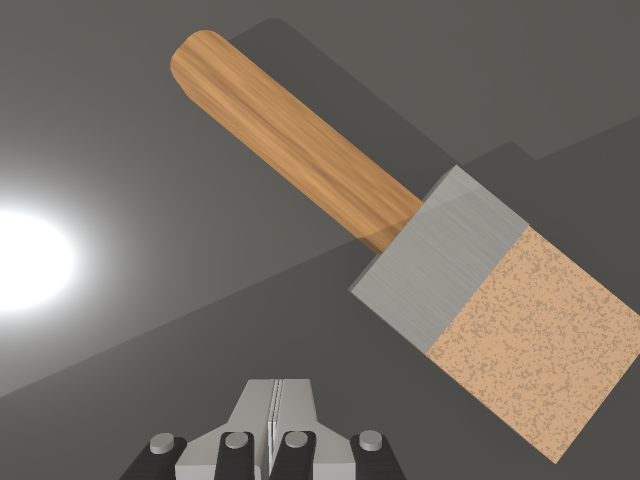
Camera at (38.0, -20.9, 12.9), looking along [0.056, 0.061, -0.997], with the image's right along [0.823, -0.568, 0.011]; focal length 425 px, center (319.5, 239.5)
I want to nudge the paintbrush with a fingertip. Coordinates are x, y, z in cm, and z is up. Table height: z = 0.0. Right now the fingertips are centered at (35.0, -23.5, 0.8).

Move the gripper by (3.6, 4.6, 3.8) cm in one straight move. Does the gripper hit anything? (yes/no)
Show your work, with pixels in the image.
Path of the gripper's tip: (280, 413) to (283, 176)
Height above the table: 0.8 cm to 4.5 cm
Nothing is in the way.
Answer: no
